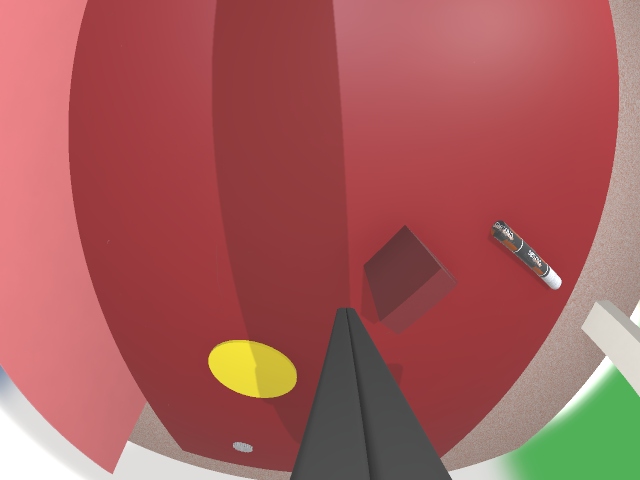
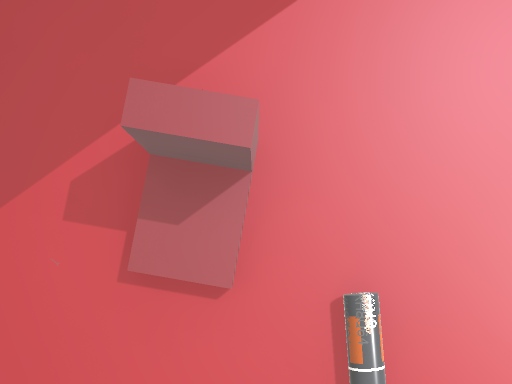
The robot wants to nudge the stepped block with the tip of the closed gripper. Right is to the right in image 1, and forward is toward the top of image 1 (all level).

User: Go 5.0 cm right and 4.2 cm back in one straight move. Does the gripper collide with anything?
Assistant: No
